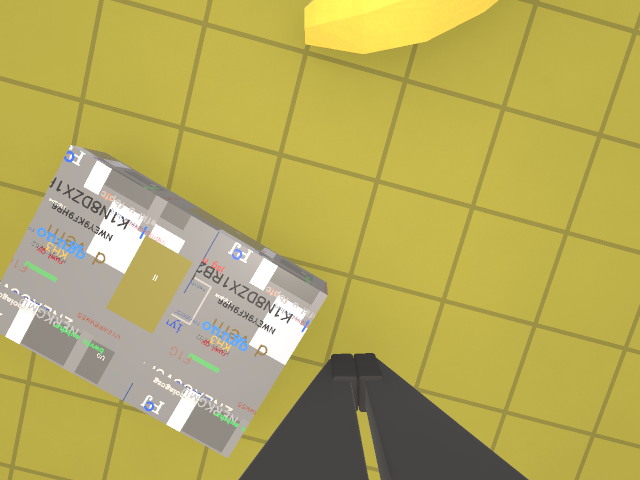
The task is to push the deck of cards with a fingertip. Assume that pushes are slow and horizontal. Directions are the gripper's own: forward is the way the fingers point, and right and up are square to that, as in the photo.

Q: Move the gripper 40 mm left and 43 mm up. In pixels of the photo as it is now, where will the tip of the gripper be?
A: (228, 244)

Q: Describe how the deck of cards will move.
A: It slides, and turns counterclockwise by about 30° (seen from above).

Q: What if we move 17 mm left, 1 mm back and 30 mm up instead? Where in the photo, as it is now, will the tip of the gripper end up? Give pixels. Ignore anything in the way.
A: (299, 284)

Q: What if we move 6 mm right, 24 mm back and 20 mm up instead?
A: (383, 339)

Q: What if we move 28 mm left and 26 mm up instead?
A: (268, 296)

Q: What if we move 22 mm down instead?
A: (353, 429)

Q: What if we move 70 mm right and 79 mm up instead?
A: (573, 124)

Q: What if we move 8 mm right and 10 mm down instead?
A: (377, 396)
